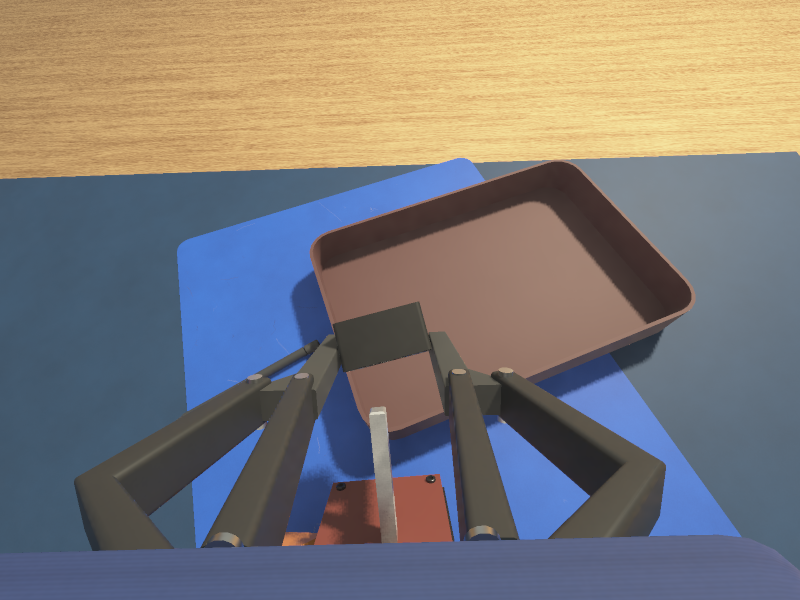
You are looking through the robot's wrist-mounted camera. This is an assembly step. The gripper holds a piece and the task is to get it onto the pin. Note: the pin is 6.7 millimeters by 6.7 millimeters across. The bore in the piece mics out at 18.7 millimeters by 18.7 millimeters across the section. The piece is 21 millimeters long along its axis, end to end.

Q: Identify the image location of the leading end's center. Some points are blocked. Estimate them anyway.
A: (390, 360)
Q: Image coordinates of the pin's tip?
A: (377, 409)
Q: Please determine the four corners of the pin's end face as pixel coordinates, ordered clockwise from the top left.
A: (371, 407), (383, 406), (383, 411), (370, 412)
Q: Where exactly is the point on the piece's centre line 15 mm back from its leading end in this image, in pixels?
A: (382, 329)
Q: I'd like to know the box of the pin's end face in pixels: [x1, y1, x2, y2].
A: [370, 406, 383, 412]
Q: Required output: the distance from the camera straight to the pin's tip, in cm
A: 15.8 cm
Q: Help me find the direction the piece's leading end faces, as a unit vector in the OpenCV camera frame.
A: [0.25, 0.95, -0.17]
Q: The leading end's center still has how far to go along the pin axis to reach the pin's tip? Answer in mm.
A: 16.1 mm
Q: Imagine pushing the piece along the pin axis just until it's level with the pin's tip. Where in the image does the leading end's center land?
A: (393, 394)
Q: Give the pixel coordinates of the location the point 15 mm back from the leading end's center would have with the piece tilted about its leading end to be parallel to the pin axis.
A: (387, 328)
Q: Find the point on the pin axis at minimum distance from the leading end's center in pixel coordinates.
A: (373, 372)
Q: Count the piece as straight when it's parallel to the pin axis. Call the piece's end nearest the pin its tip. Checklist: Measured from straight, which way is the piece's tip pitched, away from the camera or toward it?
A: The tip is pitched 16° toward the camera.
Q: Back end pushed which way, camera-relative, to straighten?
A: Toward the camera.
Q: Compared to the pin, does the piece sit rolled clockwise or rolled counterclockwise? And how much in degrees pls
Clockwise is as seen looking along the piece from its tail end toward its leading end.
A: 0°
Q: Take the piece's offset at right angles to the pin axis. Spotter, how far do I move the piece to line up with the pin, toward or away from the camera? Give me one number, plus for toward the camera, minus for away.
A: +15.7 mm
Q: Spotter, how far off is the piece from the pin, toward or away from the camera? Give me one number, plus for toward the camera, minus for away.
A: -15.7 mm
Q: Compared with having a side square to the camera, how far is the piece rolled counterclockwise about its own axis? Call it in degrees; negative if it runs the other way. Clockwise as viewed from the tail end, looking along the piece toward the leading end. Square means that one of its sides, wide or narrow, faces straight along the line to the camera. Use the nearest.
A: -4
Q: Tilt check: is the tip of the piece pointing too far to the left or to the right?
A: right
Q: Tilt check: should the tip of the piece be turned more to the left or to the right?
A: left
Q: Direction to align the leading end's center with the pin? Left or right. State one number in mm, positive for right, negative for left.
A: -7.9
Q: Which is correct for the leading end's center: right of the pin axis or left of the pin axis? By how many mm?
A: Right, 7.9 mm
